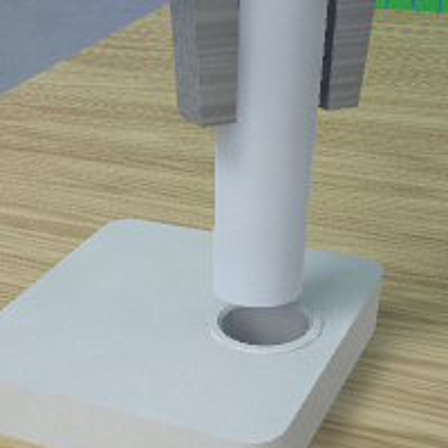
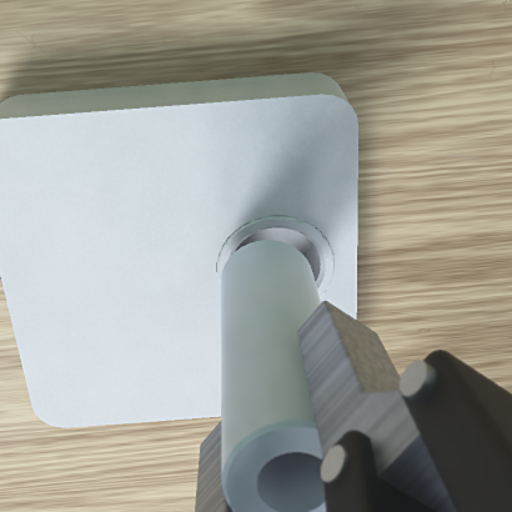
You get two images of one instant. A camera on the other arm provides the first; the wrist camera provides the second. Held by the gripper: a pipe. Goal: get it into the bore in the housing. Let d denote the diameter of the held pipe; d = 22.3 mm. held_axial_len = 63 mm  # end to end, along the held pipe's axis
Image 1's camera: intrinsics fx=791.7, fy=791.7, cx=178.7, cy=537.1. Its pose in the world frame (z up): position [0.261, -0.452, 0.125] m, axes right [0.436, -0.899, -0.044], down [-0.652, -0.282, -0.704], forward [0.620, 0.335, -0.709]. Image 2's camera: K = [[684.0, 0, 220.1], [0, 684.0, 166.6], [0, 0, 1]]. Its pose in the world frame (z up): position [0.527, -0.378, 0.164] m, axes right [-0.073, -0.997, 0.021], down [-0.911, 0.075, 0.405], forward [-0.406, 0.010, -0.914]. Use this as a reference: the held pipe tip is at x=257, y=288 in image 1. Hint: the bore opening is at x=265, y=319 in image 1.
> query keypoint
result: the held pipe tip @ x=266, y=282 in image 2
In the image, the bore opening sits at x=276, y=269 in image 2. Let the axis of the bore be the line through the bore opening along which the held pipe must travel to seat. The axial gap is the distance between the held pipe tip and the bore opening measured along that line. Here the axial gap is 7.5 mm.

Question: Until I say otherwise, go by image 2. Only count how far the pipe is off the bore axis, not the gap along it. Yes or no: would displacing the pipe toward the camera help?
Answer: No
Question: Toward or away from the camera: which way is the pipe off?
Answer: Toward the camera
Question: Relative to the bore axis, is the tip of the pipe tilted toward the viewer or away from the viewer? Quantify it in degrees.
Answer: away, 5°
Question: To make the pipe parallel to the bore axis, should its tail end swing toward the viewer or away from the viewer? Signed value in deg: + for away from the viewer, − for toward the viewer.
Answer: 5
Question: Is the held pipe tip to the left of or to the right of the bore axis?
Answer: left
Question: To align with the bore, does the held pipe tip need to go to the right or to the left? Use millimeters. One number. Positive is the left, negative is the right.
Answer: -3
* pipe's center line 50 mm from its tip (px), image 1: x=269, y=60
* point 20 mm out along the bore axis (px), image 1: x=268, y=244
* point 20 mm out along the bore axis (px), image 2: x=284, y=318
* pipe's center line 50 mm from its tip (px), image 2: x=286, y=424
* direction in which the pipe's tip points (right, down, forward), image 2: [0.00, -0.32, 0.95]
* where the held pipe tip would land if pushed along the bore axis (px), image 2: x=264, y=265
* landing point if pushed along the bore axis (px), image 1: x=256, y=315
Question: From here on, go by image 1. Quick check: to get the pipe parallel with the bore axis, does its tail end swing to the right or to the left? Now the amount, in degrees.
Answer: left, 1°
